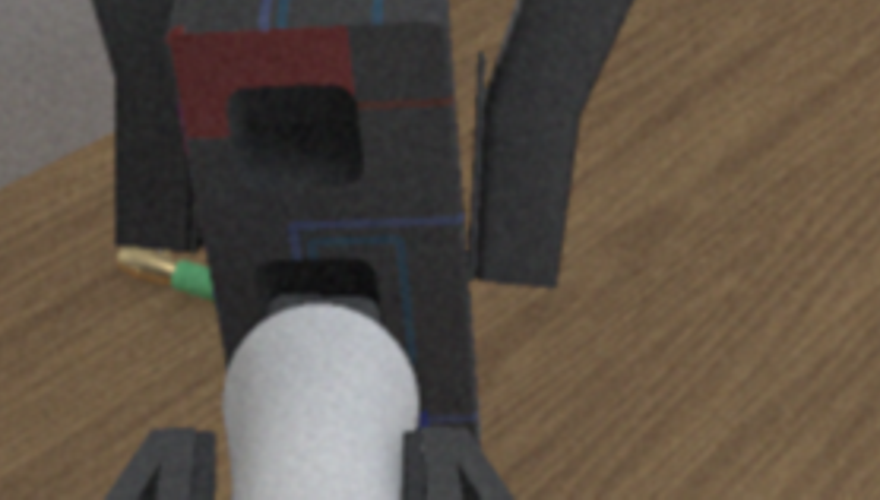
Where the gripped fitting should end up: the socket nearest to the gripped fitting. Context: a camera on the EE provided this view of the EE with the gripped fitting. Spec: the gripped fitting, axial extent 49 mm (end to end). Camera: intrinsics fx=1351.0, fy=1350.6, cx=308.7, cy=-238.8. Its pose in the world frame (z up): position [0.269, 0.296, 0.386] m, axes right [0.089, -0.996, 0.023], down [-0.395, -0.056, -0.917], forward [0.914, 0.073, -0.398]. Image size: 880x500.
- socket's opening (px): (318, 304)
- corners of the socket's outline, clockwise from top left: (250, 260), (374, 256), (385, 347), (265, 350)
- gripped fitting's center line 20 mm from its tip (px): (317, 461)
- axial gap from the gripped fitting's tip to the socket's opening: 5.9 mm
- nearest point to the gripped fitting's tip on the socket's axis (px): (315, 345)
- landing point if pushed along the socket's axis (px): (325, 305)
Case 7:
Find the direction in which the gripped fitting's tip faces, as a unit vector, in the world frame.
[0.96, 0.04, -0.27]
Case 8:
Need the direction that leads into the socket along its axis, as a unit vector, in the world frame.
[1.00, 0.03, 0.03]
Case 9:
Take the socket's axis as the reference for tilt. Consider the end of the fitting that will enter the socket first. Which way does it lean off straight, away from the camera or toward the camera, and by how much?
Away from the camera, 17.8°
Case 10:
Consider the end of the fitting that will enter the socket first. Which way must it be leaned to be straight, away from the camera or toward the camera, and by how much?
Toward the camera, 17.8°
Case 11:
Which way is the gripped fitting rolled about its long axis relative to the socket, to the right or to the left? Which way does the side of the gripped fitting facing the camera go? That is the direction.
right
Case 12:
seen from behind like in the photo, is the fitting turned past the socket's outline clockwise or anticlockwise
clockwise
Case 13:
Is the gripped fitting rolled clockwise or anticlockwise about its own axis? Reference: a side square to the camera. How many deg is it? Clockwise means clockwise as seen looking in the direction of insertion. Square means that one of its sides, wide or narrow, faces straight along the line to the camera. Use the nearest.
anticlockwise, 1.7 degrees
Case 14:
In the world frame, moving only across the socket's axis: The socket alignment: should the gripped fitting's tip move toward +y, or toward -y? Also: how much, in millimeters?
+y, 0.8 mm
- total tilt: 17.8 degrees
